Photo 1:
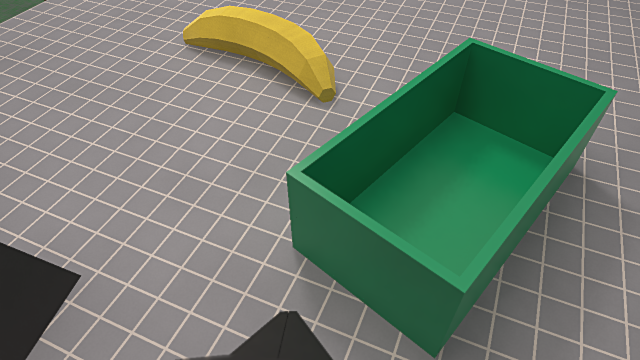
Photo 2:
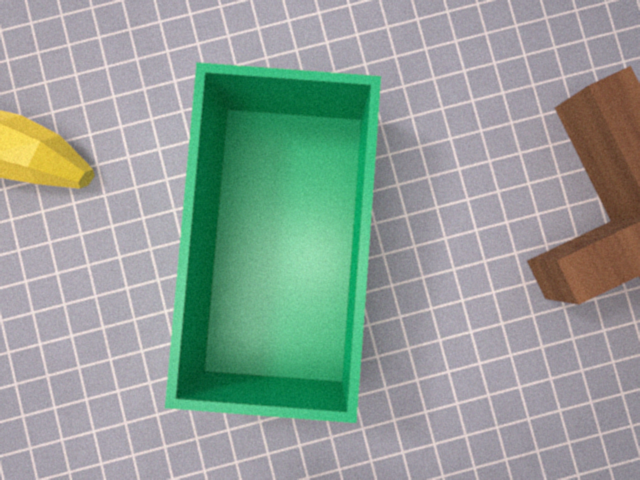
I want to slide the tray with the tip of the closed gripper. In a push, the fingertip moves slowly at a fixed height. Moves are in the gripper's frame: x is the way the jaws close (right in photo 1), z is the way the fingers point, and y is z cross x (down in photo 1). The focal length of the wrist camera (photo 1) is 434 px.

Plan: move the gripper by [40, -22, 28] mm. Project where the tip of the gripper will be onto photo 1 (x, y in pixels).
[401, 233]

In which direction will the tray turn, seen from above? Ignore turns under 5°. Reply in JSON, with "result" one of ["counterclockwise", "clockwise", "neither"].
{"result": "neither"}
